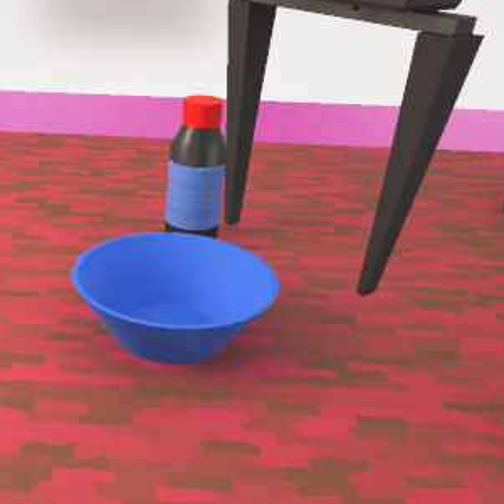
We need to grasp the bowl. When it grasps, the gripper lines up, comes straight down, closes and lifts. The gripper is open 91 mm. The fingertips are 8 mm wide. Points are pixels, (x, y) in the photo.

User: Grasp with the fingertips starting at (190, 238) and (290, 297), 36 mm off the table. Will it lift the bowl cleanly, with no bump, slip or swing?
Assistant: No.
